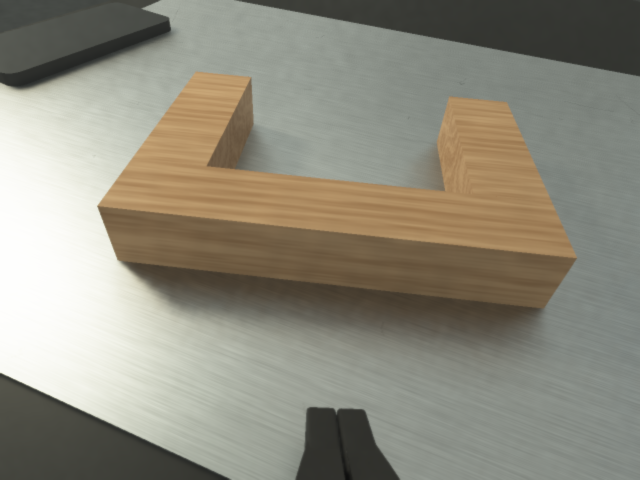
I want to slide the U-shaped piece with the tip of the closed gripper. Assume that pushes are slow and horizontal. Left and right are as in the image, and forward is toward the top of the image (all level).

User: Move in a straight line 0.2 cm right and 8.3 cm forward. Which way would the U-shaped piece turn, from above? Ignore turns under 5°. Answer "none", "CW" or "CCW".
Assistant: none
